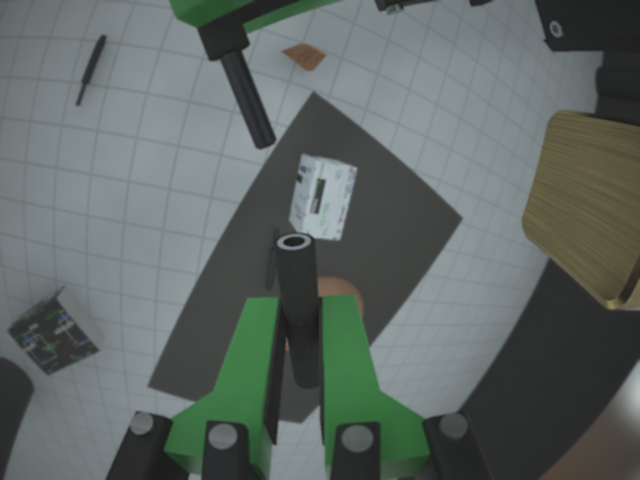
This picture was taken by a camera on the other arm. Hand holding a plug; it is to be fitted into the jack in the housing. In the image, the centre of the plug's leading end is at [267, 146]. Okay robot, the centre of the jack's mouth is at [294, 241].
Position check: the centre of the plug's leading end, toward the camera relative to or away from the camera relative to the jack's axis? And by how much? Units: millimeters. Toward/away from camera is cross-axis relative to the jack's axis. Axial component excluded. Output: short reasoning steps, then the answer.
Tip at [267, 146], jack at [294, 241]
Gap along the axis ≈ 21.3 mm
Pushed straight in, it lands at [279, 255]
Its miss has a component of 11.6 px toward the camera
Scale that way ≈ 2.31 px/mm
Offset = 11.6 / 2.31 = 5.0 mm
Final answer: Toward, 5.0 mm
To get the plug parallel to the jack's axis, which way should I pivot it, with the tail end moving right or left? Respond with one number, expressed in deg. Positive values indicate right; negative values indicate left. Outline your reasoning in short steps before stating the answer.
Tip at [267, 146]
20 mm back along its center line: [225, 41]
If it were straight, that would be at [258, 32]
The difference has a component of 34.2 px left
At about 6.06 px/mm, that's 34.2 / 6.06 = 5.6 mm
Its tail end leans asin(5.6 / 20) = 16° that way, so its tip points right
Final answer: 16
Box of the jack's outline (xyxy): [282, 236, 305, 247]
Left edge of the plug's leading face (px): [260, 149]
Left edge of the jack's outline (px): [282, 242]
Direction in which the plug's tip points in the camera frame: [0.33, 0.84, 0.43]
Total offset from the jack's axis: 6.0 mm
